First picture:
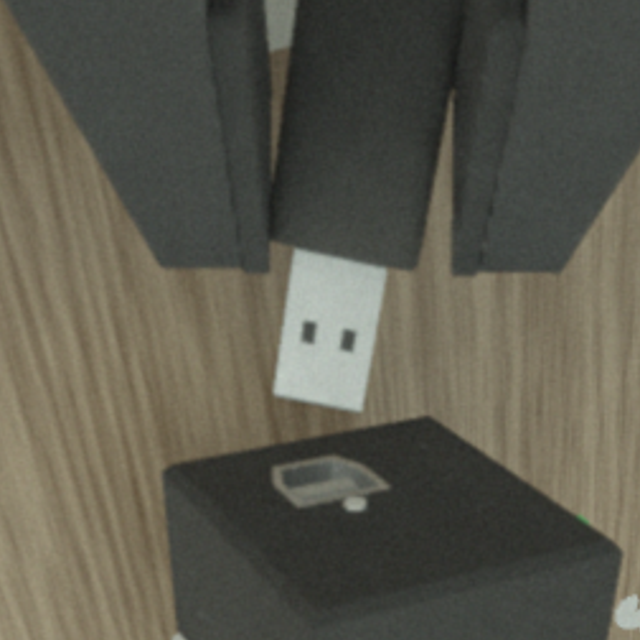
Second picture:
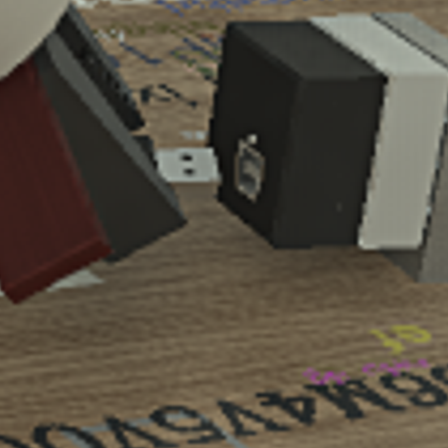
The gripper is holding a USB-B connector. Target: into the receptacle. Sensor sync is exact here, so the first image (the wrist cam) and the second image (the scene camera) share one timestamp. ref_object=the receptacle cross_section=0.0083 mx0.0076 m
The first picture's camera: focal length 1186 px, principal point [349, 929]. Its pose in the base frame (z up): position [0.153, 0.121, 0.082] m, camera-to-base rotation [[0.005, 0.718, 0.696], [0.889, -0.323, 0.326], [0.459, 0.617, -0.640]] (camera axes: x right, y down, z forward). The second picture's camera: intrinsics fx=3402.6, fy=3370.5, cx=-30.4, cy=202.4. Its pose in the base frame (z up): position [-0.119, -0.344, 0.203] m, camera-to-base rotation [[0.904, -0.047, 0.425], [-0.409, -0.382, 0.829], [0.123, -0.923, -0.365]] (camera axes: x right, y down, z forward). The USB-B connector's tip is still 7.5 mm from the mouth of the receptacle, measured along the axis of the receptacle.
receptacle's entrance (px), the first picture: [324, 479]
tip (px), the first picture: [317, 398]
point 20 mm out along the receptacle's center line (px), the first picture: [323, 249]
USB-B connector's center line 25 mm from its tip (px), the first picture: [370, 74]
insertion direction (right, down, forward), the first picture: [-0.01, 0.72, 0.69]
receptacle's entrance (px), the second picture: [248, 171]
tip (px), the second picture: [214, 176]
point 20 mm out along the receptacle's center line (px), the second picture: [154, 175]
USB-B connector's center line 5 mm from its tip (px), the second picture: [188, 177]
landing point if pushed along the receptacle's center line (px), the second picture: [249, 175]
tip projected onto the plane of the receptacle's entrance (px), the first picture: [318, 477]

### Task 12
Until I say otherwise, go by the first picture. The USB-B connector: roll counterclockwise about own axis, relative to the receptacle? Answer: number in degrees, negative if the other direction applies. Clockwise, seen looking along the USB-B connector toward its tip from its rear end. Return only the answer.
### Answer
-27.5

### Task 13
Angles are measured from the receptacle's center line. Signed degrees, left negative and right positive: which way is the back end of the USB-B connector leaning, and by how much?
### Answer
+10.4°

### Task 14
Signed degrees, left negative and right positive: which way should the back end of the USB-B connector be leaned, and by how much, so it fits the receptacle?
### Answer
-10.4°

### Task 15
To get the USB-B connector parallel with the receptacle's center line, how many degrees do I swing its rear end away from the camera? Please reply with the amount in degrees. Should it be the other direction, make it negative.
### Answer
-11.1

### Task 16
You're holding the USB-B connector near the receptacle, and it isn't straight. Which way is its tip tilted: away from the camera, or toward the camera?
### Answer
toward

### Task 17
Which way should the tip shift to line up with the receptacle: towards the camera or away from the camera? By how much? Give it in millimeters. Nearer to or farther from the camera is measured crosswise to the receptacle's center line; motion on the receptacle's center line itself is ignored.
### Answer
towards, 0.4 mm

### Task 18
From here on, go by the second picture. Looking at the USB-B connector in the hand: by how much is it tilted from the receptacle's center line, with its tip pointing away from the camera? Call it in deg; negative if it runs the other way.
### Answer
-15.2

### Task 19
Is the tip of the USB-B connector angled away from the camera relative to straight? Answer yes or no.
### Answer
no
